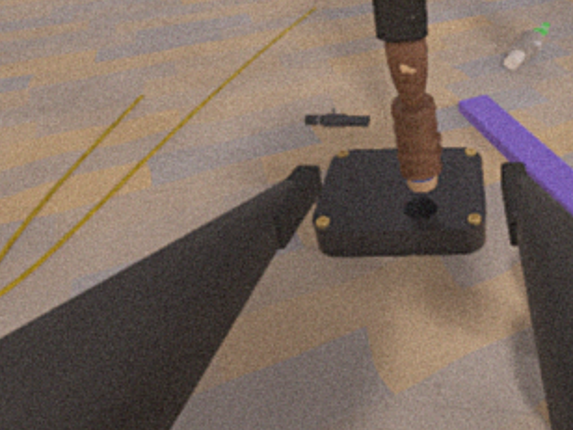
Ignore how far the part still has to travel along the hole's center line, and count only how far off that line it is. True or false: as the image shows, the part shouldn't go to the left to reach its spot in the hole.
False
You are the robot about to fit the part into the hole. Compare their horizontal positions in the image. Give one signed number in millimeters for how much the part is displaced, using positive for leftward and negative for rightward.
-1.7 mm
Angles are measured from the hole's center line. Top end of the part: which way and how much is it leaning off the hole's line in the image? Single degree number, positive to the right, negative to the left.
-2°
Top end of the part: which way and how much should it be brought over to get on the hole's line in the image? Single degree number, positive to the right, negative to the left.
2°
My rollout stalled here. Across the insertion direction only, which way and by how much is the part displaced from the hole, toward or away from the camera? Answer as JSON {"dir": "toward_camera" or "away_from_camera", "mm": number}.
{"dir": "away_from_camera", "mm": 2.9}
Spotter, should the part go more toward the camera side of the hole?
Yes
